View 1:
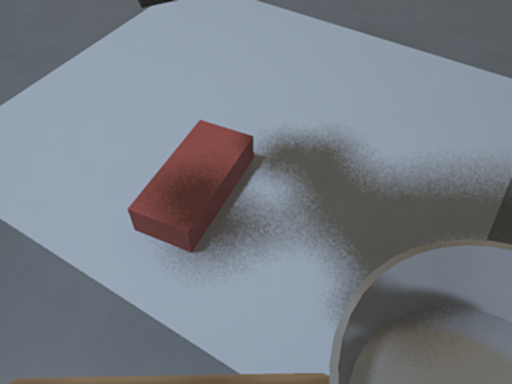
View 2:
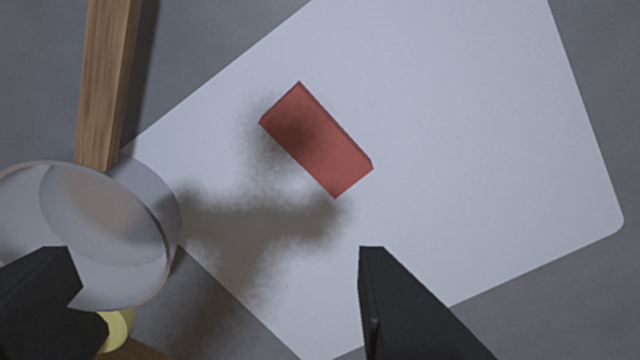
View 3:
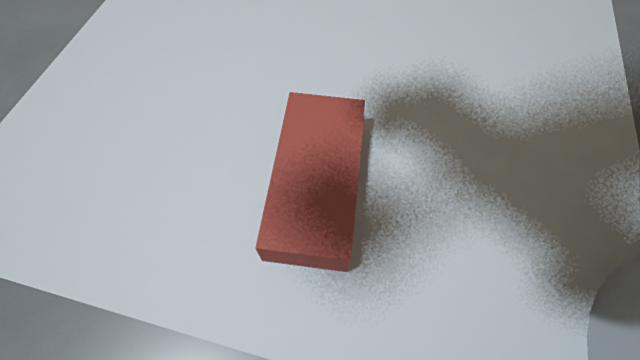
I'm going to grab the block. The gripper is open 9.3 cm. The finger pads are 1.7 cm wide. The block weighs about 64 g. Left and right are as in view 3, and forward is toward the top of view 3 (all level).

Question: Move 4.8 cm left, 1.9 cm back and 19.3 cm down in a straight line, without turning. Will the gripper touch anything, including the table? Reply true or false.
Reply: true
